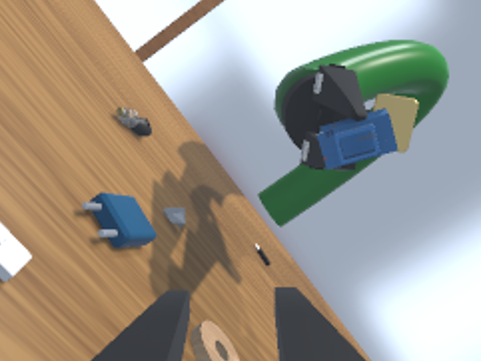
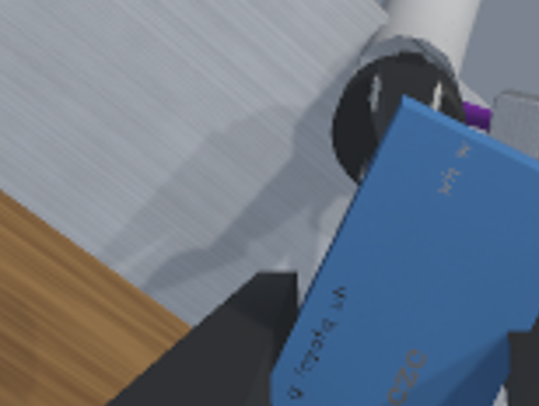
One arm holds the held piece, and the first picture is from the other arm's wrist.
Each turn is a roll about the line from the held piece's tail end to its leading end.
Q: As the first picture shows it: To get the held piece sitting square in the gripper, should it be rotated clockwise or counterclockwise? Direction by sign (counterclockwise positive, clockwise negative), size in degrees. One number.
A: -27

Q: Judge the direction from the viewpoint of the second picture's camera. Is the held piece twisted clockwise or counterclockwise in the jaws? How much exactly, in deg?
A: 27° clockwise
